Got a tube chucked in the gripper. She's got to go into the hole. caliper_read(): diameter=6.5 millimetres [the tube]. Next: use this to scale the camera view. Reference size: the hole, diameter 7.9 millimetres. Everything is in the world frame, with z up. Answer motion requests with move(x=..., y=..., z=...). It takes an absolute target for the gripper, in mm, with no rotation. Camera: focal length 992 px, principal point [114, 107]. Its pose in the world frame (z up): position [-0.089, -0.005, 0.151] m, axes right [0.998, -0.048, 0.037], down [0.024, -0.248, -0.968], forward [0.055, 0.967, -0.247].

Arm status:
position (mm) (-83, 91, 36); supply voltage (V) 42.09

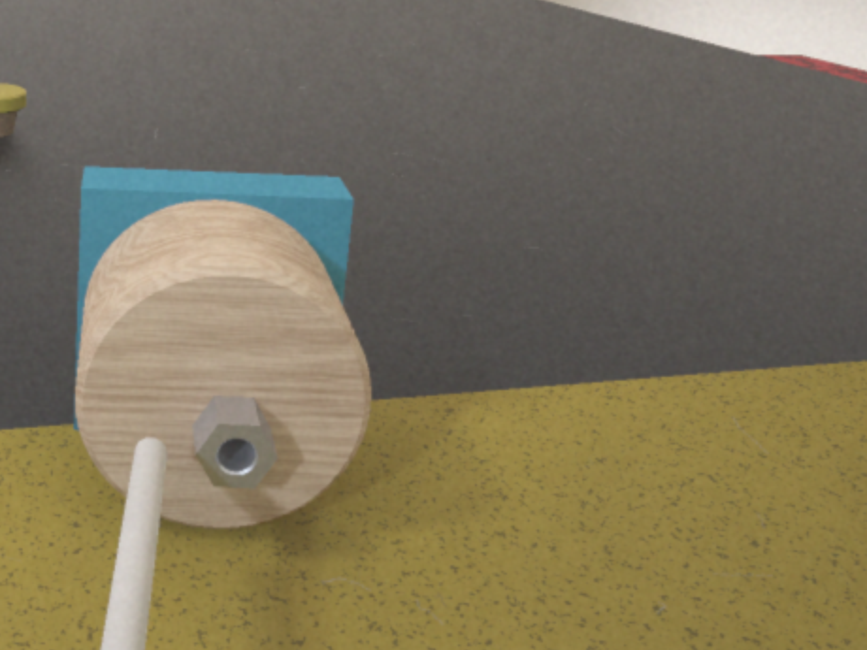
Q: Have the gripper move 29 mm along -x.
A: move(x=-112, y=91, z=36)
